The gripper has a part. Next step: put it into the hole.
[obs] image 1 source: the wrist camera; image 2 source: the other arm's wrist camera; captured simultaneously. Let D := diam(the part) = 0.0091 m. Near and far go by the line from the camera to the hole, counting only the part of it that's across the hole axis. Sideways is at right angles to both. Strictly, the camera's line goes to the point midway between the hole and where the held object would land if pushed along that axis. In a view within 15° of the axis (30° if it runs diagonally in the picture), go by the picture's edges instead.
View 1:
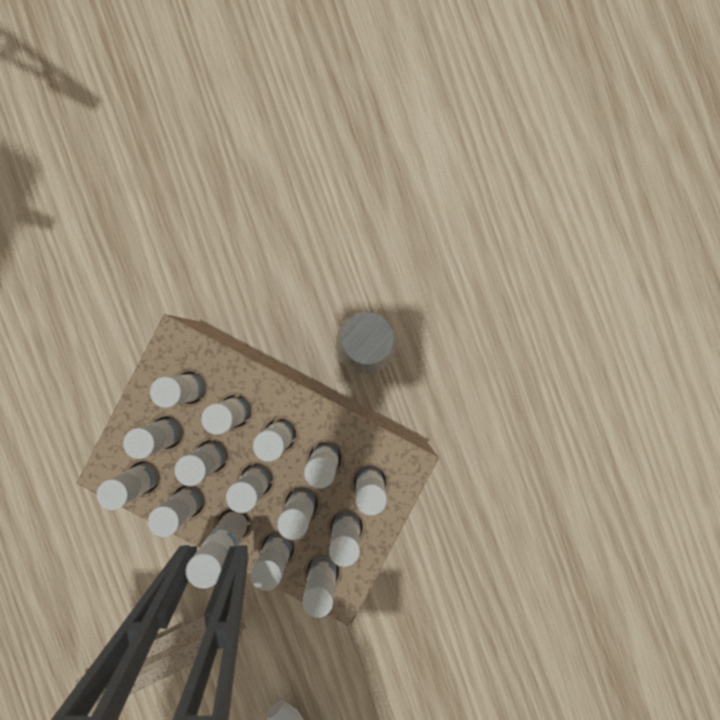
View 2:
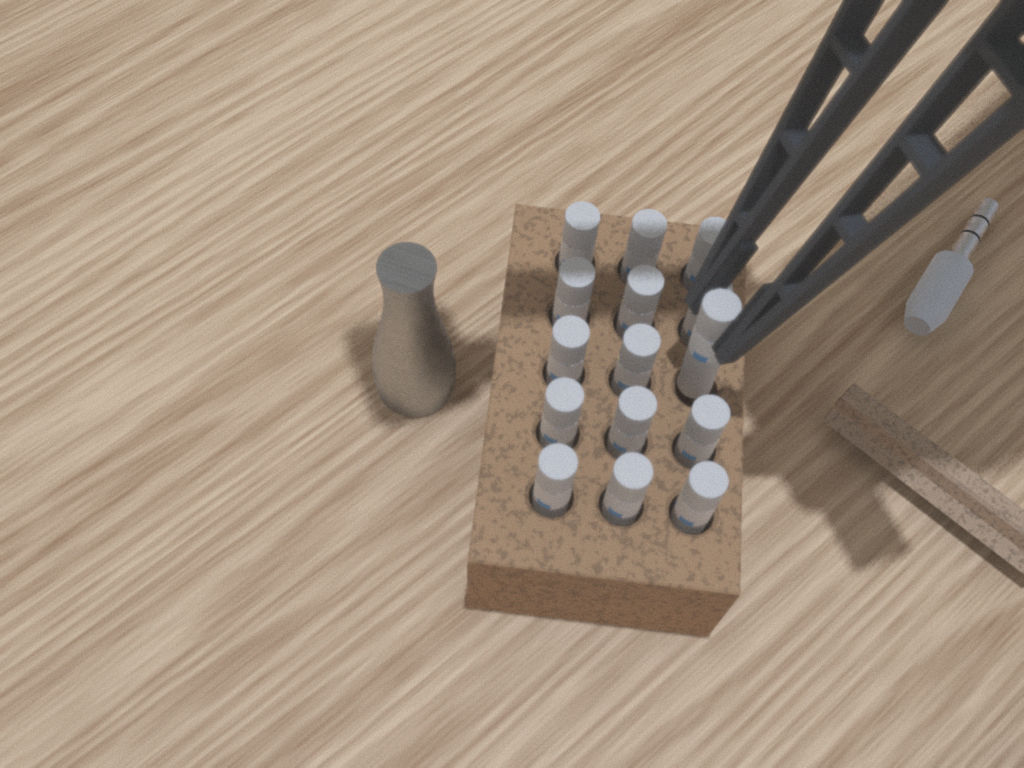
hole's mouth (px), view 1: [232, 525]
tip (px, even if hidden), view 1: [234, 524]
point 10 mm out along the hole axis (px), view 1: [224, 535]
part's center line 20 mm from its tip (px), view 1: [220, 545]
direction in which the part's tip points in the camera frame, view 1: [-0.03, -0.01, 1.00]
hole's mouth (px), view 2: [696, 386]
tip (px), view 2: [693, 384]
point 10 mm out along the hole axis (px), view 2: [704, 369]
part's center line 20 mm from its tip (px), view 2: [707, 345]
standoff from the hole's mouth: 0.3 mm
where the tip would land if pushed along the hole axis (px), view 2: [693, 385]
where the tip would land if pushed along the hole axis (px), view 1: [234, 523]
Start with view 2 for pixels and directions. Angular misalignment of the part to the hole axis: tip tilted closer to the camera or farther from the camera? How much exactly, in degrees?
1° closer
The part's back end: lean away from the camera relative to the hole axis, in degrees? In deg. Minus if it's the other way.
1
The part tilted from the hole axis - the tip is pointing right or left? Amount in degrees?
1° right
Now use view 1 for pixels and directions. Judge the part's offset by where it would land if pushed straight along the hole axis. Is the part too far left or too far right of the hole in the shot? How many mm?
Right, 0.8 mm
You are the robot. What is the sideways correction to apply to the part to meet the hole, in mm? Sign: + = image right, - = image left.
-0.8 mm
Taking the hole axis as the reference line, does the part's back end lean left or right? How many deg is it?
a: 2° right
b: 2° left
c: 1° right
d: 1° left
a
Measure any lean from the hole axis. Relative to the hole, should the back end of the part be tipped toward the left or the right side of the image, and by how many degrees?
Toward the left side, 2 degrees
